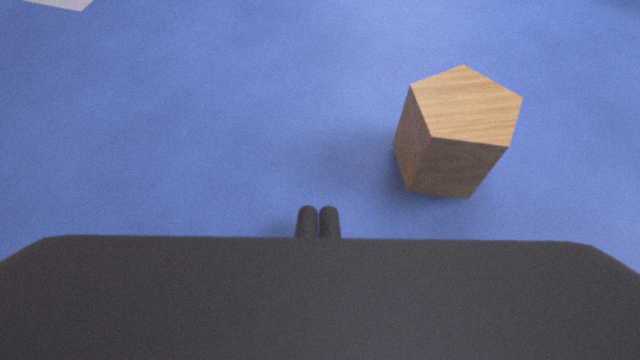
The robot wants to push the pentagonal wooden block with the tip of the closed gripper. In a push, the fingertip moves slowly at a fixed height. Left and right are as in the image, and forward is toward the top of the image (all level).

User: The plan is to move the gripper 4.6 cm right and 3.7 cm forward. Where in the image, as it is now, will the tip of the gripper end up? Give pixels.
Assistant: [415, 145]

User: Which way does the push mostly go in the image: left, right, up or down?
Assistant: right

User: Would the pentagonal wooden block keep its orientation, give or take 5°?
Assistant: No.

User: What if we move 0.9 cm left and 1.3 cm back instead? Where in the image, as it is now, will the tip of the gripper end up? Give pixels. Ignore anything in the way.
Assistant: [295, 246]

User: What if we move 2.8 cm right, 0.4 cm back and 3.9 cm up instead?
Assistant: [409, 171]

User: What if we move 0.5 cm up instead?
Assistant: [318, 211]

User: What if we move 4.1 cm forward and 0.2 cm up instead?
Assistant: [318, 136]

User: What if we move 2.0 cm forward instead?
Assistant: [318, 175]
